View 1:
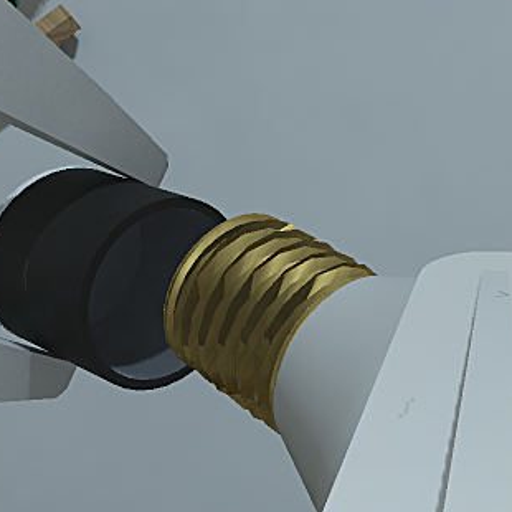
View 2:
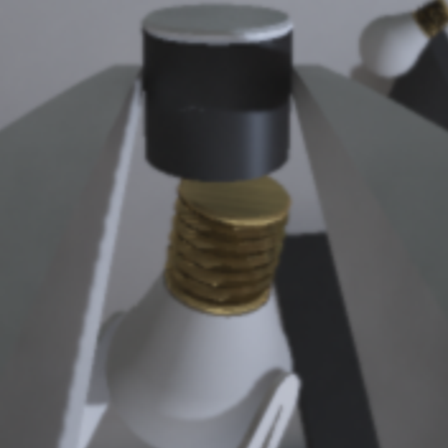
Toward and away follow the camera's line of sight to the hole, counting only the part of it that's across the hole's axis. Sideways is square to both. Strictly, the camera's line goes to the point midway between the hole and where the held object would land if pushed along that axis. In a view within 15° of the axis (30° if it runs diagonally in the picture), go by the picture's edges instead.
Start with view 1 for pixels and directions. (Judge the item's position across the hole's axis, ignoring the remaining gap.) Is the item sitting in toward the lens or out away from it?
out
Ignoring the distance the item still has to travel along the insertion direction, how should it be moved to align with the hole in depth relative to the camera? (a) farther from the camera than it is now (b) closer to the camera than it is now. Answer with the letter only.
b
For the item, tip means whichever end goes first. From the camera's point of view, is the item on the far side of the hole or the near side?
The far side
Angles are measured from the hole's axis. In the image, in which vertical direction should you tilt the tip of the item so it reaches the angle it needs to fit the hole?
Down
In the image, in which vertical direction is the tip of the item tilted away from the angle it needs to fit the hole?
Up
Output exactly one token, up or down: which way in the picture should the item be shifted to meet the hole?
down
